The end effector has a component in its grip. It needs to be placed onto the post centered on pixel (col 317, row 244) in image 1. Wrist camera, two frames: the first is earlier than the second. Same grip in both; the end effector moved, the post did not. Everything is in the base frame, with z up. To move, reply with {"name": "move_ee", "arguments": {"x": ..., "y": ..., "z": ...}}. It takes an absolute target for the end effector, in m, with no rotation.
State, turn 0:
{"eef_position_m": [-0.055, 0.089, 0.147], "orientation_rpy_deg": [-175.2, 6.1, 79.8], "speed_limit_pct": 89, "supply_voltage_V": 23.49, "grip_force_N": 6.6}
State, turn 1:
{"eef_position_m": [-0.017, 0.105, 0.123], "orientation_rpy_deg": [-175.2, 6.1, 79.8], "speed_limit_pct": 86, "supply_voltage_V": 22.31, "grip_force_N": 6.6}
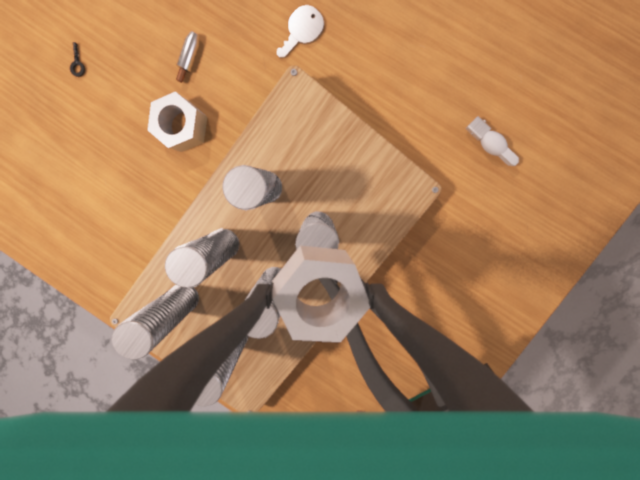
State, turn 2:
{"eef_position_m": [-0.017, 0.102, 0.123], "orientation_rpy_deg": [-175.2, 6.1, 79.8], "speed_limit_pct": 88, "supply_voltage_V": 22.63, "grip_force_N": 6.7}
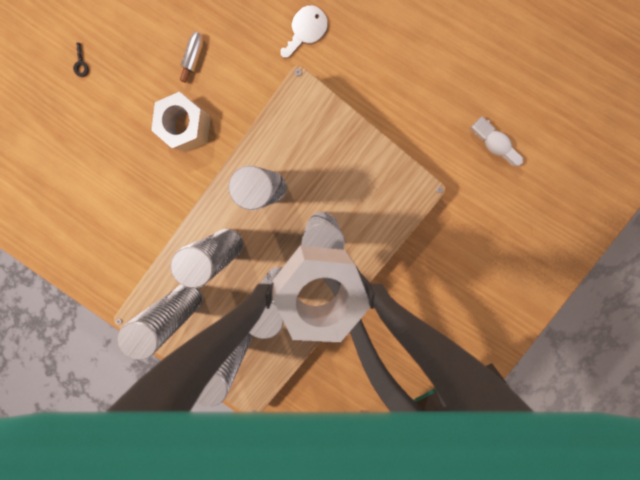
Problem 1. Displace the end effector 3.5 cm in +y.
{"name": "move_ee", "arguments": {"x": -0.017, "y": 0.137, "z": 0.123}}

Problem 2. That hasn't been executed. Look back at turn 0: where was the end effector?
[-0.055, 0.089, 0.147]
